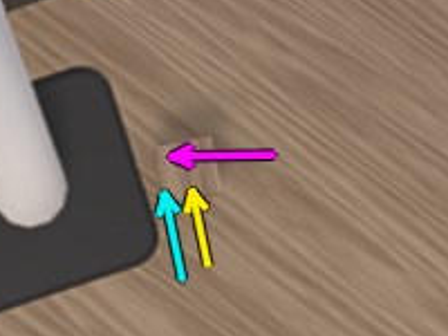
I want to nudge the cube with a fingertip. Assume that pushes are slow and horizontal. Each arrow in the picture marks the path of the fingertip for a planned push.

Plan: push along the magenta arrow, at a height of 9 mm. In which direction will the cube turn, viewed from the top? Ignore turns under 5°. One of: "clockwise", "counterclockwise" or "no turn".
counterclockwise
